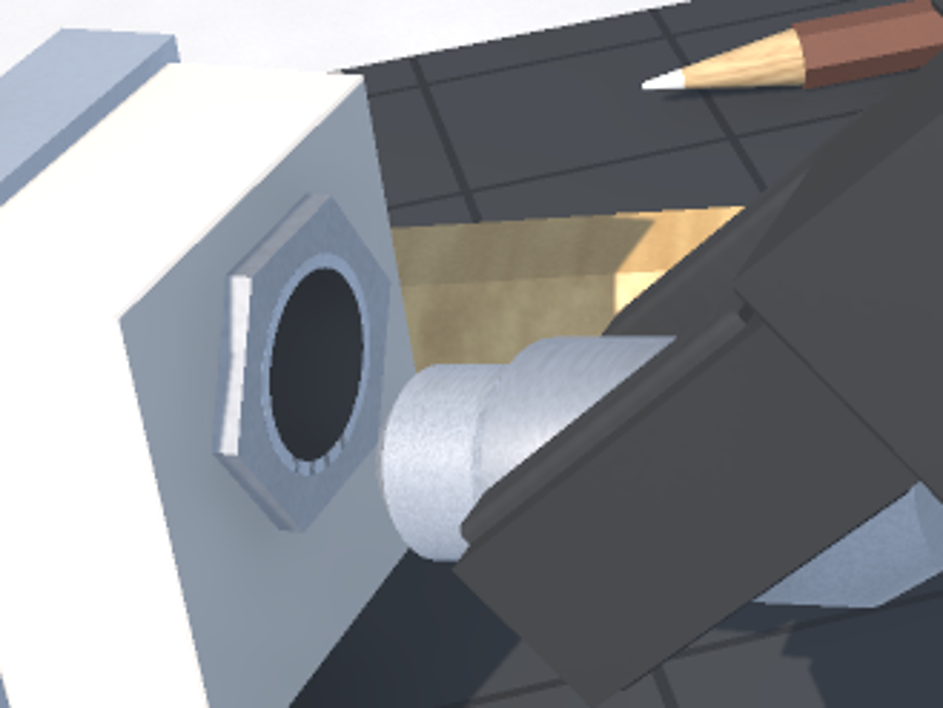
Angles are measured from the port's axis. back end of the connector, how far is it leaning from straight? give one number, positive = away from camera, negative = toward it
-10.3°

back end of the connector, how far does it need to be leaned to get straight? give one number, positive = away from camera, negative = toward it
+10.3°

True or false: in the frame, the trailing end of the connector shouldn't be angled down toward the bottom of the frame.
False

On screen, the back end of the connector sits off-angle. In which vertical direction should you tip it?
Down

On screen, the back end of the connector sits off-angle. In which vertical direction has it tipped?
Up

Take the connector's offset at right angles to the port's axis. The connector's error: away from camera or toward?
Away from the camera.

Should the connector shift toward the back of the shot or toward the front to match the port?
Toward the front

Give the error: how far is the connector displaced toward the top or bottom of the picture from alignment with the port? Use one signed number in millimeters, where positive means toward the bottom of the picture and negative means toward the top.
+7.4 mm

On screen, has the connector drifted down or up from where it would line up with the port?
Down

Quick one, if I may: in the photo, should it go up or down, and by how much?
Up, 7.4 mm
